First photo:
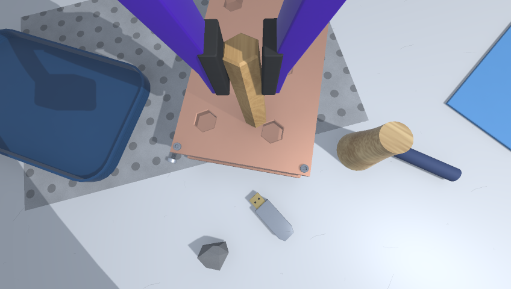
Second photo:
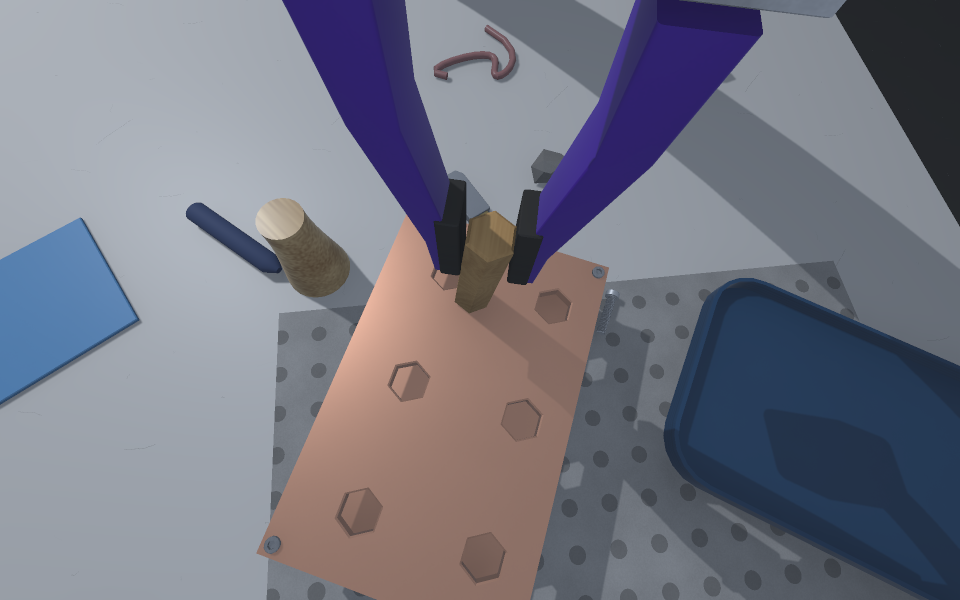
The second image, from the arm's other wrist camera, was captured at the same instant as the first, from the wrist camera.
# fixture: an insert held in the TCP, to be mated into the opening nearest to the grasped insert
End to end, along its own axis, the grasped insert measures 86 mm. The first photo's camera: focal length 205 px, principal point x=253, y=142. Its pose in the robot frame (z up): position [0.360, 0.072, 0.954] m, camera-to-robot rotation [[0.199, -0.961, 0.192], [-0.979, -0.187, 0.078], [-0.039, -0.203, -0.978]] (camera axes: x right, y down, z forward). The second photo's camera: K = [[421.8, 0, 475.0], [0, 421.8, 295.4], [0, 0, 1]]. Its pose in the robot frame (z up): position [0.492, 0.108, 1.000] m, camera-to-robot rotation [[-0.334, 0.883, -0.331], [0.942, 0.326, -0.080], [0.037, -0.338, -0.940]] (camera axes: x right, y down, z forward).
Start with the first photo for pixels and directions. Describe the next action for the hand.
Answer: Tilt the insert's back end 4° to the right and 4° nearer to the camera, pivoting on its leading end. Twist it 10° clockwise, as seen from its back end. Move the insert 14.7 mm to the right and 11.5 mm nearer to the camera. Then push it straight in.
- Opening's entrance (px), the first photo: x=272, y=131
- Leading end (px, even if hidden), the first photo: x=256, y=117
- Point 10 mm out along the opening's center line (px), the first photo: x=272, y=128
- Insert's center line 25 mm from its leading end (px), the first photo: x=253, y=104
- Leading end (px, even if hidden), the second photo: x=471, y=296
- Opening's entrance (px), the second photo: x=450, y=272
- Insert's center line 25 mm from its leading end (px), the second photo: x=475, y=283
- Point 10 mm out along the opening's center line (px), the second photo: x=449, y=265
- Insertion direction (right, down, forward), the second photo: [-0.04, 0.34, 0.94]
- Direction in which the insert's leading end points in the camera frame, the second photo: [-0.09, 0.25, 0.96]
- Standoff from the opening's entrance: 1.0 mm
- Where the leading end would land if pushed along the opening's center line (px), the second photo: x=471, y=296
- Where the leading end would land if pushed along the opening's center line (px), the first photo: x=256, y=118

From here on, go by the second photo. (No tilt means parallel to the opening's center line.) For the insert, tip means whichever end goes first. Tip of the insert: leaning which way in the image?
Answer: Left
